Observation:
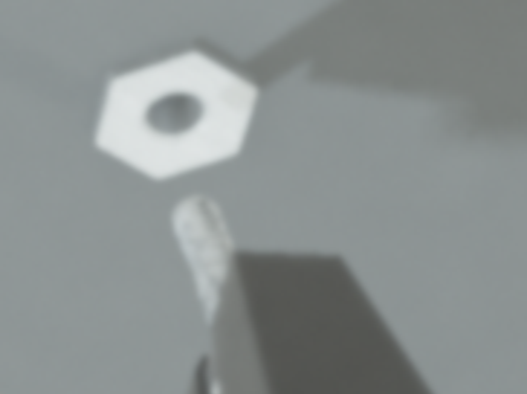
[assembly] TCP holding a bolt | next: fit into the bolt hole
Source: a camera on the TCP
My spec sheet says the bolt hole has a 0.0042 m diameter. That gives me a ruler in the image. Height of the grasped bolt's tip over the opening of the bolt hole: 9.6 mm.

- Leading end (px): x=195, y=215
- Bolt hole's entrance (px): x=176, y=117
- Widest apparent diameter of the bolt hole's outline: 62 px
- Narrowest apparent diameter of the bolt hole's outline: 45 px
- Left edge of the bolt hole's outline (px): x=145, y=123
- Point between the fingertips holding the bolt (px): x=252, y=331
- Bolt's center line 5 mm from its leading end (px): x=210, y=254
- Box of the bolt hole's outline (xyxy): [145, 94, 206, 139]
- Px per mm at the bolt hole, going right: 14.8
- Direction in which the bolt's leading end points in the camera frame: [-0.06, -0.52, 0.85]
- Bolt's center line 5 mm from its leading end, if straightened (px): x=207, y=269
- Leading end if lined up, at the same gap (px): x=197, y=214
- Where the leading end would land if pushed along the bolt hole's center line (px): x=174, y=117
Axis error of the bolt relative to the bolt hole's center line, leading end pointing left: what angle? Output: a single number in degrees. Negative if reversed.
4
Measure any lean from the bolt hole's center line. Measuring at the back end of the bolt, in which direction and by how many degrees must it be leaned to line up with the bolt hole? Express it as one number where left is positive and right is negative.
+4°
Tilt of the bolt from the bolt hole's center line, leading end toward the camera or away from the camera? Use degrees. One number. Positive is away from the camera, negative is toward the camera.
14
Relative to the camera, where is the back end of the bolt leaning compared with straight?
Toward the camera
